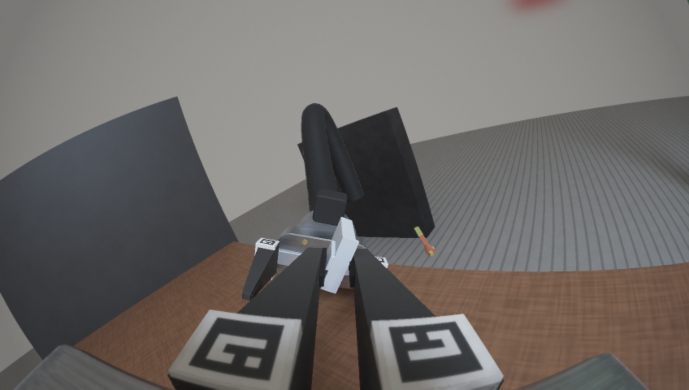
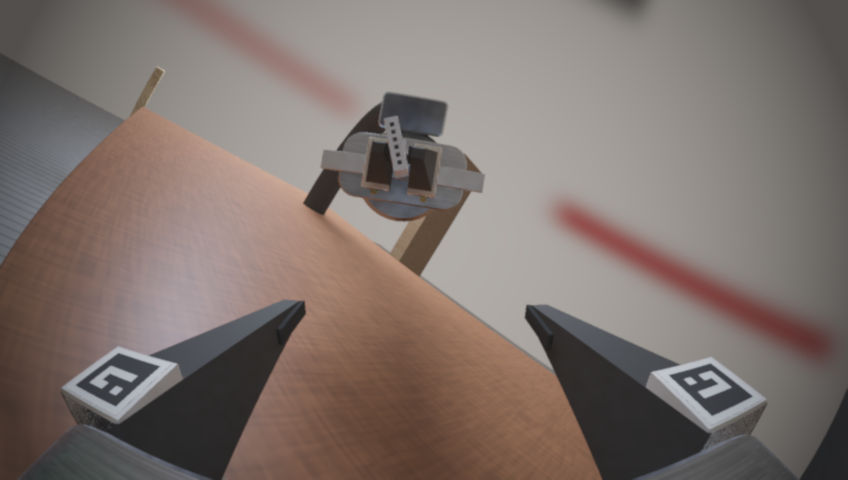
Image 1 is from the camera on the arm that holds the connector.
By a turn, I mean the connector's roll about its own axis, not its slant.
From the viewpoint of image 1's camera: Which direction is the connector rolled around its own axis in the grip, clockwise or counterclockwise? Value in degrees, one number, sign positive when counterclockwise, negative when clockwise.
-21

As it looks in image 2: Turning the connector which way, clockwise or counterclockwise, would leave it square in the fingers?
clockwise

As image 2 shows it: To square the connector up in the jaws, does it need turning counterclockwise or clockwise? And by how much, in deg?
clockwise, 21 degrees

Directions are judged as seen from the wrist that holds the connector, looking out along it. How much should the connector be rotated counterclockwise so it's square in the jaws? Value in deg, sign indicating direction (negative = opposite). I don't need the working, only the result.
21

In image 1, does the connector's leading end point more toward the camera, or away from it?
away
